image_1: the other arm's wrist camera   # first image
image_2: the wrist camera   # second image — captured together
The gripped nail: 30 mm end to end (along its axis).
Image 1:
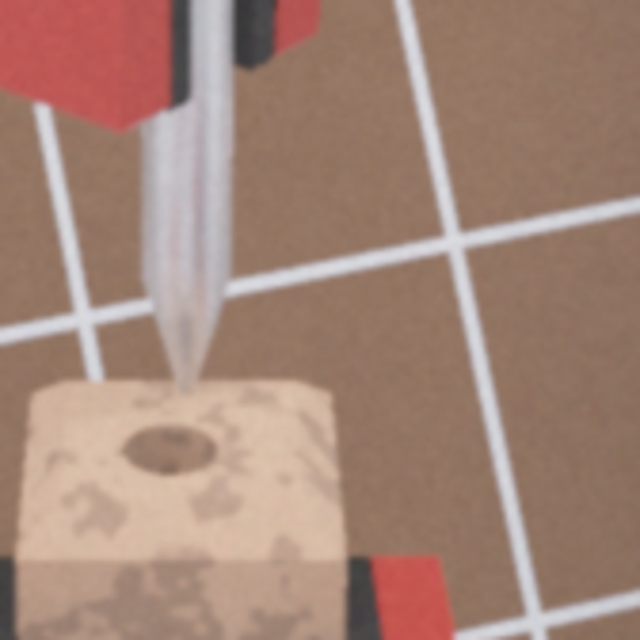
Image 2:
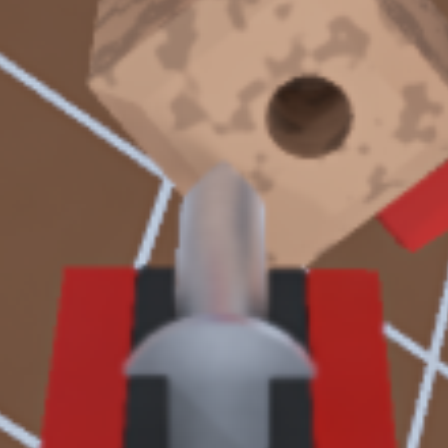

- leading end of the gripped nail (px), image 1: [186, 391]
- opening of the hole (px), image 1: [170, 449]
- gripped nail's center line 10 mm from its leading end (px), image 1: [186, 220]
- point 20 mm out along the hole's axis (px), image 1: [169, 87]
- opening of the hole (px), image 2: [309, 117]
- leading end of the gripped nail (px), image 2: [223, 165]
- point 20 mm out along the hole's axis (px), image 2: [318, 272]
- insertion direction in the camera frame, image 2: [-0.01, -0.20, 0.98]
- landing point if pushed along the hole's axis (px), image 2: [223, 164]
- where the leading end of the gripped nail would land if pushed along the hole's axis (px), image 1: [186, 394]
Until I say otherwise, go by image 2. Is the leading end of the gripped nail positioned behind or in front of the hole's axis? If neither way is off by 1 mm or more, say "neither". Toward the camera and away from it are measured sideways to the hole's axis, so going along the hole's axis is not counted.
behind
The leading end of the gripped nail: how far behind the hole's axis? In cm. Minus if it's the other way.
0.3
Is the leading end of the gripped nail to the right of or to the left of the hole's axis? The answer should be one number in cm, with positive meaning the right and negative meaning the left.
-0.5
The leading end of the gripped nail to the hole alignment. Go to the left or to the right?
right
